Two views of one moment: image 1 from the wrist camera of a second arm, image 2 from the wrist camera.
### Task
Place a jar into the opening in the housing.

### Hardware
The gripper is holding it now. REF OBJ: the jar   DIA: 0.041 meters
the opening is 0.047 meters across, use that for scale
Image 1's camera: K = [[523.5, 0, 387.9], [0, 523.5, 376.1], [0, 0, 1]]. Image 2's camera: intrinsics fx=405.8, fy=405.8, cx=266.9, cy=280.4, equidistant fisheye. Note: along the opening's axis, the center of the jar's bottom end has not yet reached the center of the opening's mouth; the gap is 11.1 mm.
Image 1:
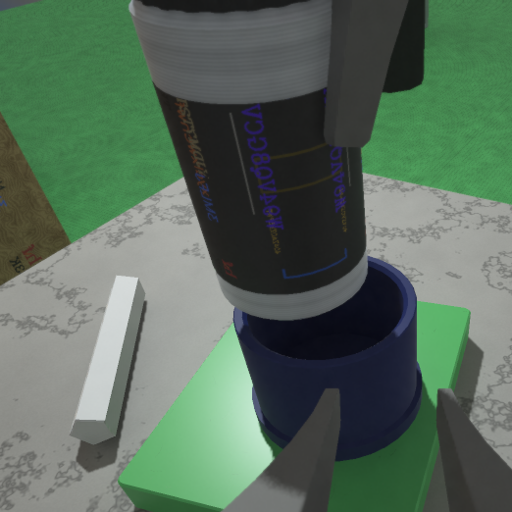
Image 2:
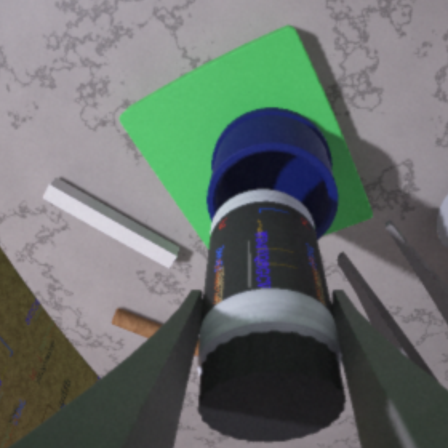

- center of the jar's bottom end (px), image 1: (295, 275)
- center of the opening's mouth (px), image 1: (325, 302)
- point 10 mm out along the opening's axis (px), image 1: (321, 274)
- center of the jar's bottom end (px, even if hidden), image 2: (262, 231)
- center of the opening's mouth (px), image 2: (272, 204)
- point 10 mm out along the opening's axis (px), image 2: (272, 217)
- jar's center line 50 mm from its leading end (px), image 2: (267, 327)
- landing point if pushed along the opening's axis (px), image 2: (262, 216)
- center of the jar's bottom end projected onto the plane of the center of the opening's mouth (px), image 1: (301, 306)
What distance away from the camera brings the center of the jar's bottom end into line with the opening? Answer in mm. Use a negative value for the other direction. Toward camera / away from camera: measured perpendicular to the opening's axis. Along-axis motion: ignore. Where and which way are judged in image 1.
0.3
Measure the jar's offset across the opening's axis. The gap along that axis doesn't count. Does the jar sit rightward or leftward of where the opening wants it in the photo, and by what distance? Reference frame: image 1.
Leftward, 7.2 mm
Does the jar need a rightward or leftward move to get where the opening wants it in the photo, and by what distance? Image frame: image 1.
Rightward, 7.2 mm
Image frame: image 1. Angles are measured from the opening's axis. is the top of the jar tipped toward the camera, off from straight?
yes
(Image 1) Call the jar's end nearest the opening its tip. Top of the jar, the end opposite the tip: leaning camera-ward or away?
Camera-ward
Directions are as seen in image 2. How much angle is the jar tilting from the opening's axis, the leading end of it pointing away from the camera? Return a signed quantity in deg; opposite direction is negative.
-1
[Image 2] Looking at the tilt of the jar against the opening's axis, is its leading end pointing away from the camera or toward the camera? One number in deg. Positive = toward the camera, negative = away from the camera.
1
